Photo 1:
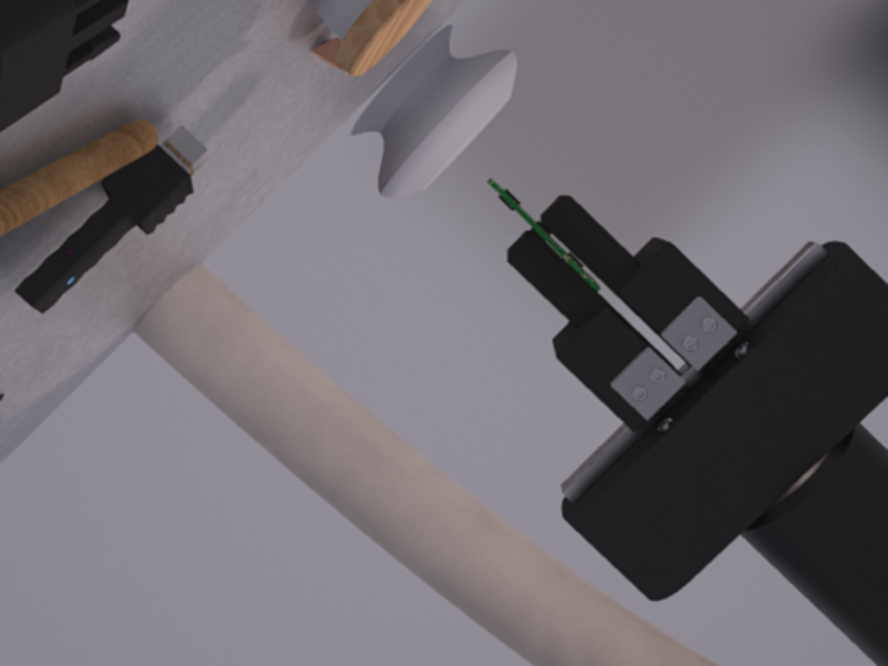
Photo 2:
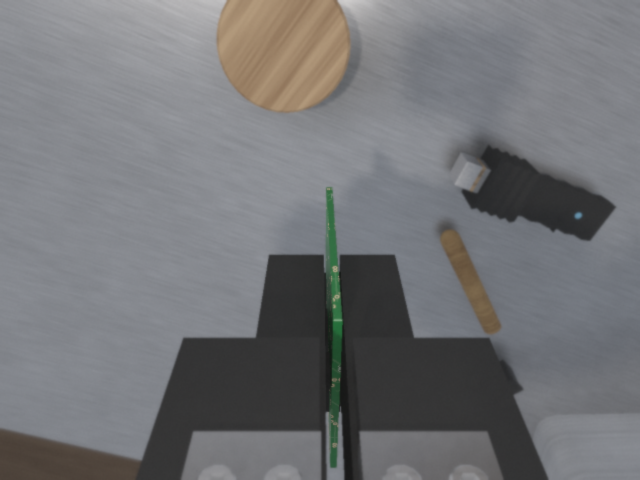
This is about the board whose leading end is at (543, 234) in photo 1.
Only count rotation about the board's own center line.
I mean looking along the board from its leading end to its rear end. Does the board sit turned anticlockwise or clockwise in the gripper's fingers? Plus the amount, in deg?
Clockwise, 0.9°
